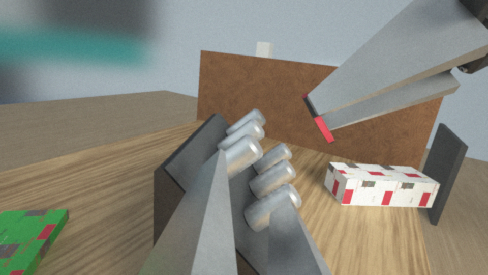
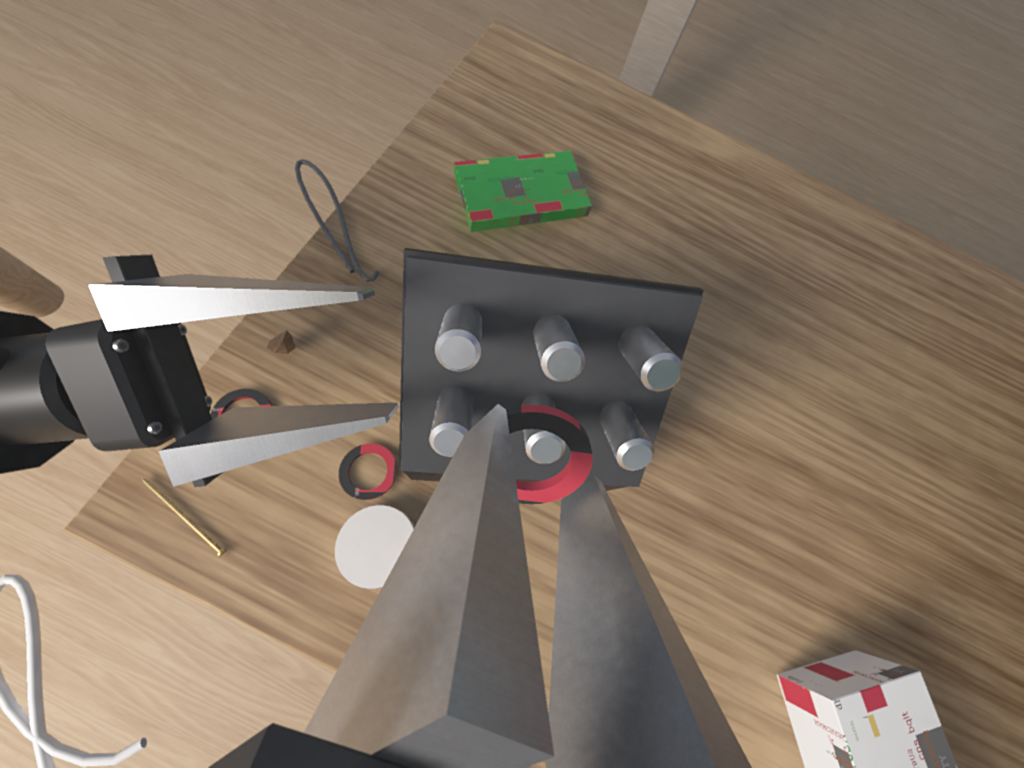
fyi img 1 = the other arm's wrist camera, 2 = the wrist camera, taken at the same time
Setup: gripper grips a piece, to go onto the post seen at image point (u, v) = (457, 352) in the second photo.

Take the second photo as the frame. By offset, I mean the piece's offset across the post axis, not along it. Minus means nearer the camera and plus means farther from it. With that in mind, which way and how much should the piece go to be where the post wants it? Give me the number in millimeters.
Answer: -20.6 mm
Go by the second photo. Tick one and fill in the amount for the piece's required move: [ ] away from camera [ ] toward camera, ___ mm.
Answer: Toward camera, 20.6 mm
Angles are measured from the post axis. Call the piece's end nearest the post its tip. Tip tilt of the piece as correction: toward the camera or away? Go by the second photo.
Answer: As correction, the tip should be tilted 5° away from the camera.
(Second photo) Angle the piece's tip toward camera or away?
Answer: away
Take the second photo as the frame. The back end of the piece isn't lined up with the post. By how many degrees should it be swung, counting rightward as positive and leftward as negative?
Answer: +4°
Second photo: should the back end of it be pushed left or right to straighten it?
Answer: right
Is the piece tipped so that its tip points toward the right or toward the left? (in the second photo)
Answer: Its tip points toward the right.
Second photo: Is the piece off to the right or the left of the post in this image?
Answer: The right
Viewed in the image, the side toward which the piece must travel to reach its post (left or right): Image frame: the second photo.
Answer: Left
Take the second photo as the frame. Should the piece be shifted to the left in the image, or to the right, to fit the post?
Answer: It should be shifted to the left.
